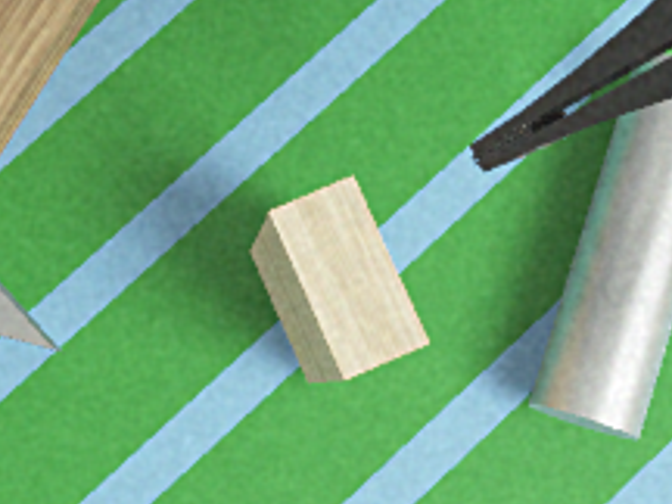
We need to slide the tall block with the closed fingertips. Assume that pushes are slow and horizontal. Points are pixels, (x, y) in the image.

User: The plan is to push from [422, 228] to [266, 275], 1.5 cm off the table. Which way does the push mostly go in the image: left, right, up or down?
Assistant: left

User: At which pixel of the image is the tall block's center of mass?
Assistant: [328, 291]

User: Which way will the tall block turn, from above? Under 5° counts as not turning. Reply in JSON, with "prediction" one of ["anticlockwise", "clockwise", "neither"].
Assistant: {"prediction": "anticlockwise"}
